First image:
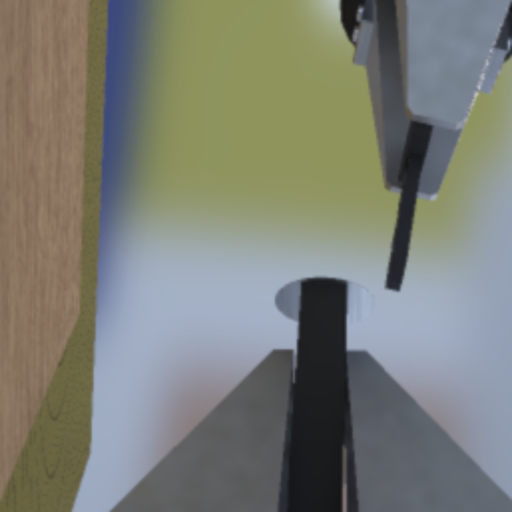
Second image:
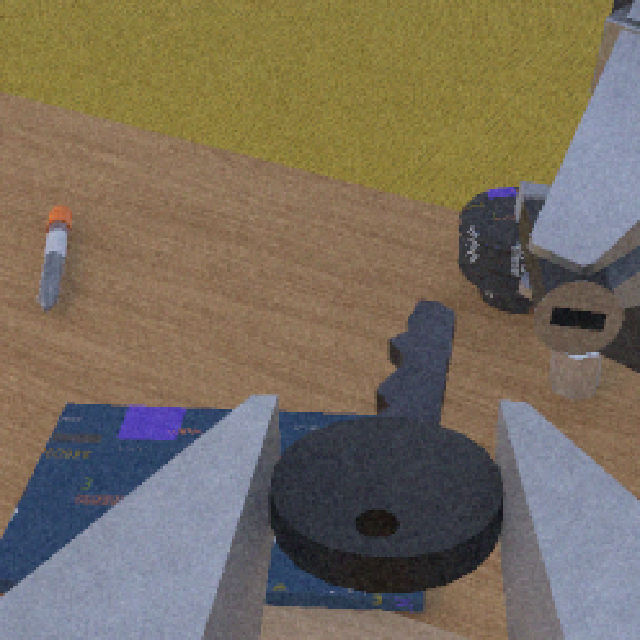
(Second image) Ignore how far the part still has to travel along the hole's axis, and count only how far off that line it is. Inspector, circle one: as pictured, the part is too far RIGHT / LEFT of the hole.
Left
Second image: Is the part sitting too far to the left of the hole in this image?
Yes
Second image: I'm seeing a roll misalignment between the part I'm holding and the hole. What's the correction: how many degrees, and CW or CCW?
8° CW
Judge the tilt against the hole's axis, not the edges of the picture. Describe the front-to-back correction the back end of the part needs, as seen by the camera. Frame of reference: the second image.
Leaning away from the camera
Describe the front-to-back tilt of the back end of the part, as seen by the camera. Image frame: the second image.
Leaning toward the camera
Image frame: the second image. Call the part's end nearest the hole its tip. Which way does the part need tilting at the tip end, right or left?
Left
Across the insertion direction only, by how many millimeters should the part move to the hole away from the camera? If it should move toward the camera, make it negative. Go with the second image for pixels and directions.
+18.4 mm
